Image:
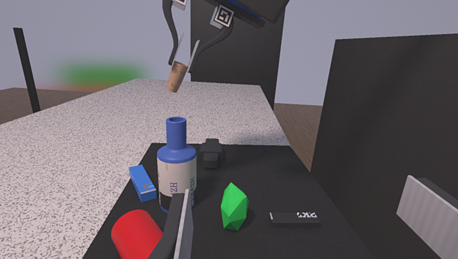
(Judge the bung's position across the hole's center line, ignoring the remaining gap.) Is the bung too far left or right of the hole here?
left
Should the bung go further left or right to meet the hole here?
right
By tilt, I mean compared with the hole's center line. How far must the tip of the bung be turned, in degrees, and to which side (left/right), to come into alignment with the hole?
21 degrees, right
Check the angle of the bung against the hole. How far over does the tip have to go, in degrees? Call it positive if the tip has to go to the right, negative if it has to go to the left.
+21°
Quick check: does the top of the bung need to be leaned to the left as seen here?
Yes.
